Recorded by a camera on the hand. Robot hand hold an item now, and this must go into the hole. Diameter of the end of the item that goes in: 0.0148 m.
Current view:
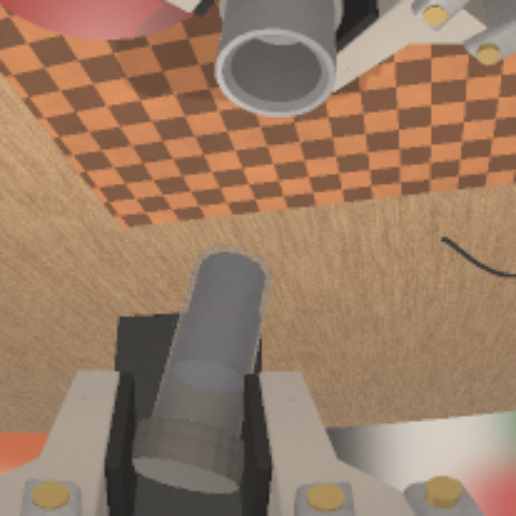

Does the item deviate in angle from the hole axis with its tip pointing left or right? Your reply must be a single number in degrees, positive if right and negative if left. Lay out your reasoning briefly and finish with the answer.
Tip at (234, 265)
30 mm back along its center line: (198, 414)
If it were straight, that would be at (214, 418)
The difference has a component of 15.9 px left
At about 5.97 px/mm, that's 15.9 / 5.97 = 2.7 mm
Its rear end leans asin(2.7 / 30) = 5° that way, so its tip points right
Answer: 5
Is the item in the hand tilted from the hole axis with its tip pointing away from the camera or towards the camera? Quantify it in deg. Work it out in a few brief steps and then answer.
If it were straight, the item would be seen about 60° from end-on
It's seen about 58° from end-on
Its rear end leans 60 - 58 = 2° towards the camera, so its tip points away from the camera
Answer: Away, 2°
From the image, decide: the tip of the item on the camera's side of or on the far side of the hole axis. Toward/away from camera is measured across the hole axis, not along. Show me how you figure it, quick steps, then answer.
Tip at (234, 265), hole at (275, 75)
Gap along the axis ≈ 24.6 mm
Pushed straight in, it lands at (246, 164)
Its miss has a component of 90.8 px away from the camera
Scale that way ≈ 3.47 px/mm
Offset = 90.8 / 3.47 = 26.2 mm
Answer: Far side
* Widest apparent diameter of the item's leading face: 70 px
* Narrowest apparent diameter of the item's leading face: 37 px
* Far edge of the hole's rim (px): (271, 107)
